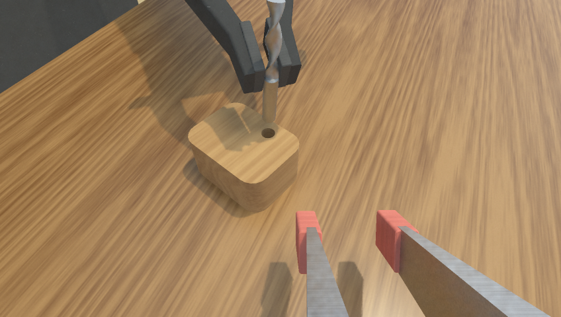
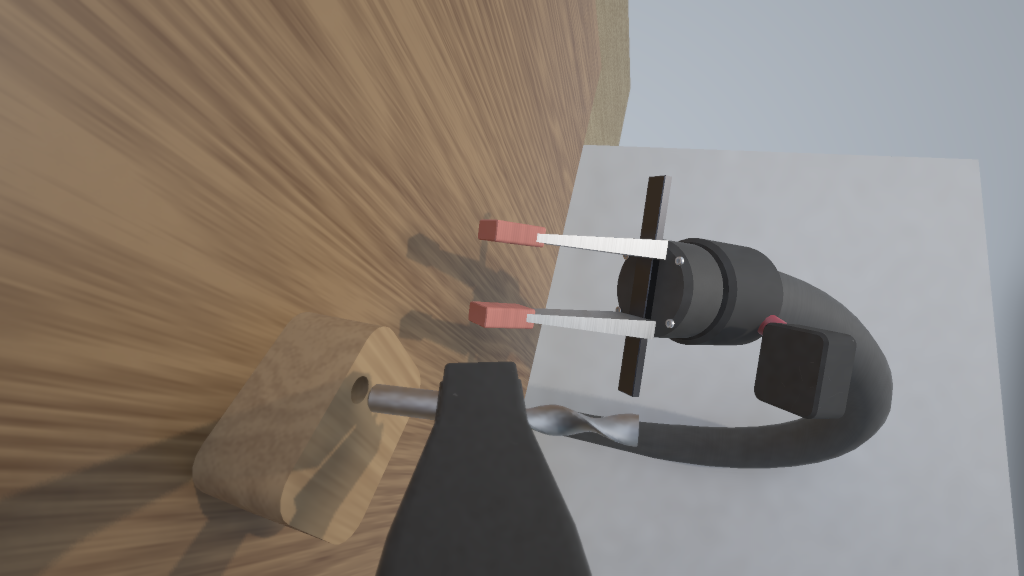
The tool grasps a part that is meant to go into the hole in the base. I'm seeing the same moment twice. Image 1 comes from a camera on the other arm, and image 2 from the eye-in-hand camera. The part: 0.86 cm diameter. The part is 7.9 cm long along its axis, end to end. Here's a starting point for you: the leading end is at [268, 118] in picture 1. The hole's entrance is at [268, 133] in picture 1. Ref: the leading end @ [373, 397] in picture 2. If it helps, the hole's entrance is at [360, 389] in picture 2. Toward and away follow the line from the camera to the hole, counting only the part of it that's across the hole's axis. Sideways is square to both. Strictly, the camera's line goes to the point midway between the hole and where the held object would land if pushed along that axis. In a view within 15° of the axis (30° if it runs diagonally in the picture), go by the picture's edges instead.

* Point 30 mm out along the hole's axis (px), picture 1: [266, 96]
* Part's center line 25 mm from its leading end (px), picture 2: [449, 407]
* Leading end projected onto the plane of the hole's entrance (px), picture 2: [350, 391]
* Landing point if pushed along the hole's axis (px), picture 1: [269, 127]
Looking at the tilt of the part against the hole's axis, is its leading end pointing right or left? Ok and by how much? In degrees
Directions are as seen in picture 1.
4° left
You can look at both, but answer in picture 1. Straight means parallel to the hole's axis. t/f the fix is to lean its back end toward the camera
false
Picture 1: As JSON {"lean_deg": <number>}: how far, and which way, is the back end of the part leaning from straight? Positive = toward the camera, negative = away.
{"lean_deg": 7}
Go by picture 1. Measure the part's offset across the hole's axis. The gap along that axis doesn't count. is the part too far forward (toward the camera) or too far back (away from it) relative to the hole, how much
too far back, 5 mm
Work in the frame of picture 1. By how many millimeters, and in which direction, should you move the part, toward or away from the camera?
5 mm toward the camera
